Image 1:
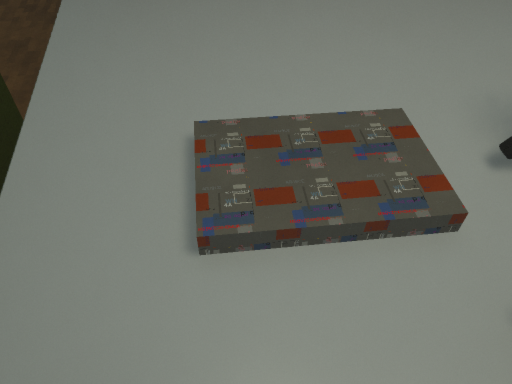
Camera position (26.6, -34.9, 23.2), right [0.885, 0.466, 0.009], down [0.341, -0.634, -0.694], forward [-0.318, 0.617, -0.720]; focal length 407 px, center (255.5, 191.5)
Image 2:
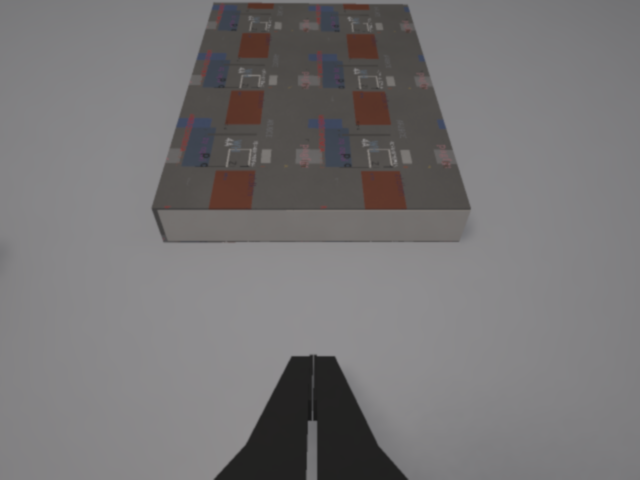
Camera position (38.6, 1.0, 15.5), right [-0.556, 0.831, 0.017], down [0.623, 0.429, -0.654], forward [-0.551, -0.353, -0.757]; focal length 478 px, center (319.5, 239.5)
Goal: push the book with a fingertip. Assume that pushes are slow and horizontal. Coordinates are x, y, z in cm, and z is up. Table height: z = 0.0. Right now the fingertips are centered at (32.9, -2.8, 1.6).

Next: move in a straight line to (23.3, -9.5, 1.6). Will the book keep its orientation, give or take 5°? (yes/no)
yes

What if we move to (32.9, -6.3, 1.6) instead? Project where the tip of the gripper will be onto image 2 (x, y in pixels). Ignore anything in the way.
(227, 309)
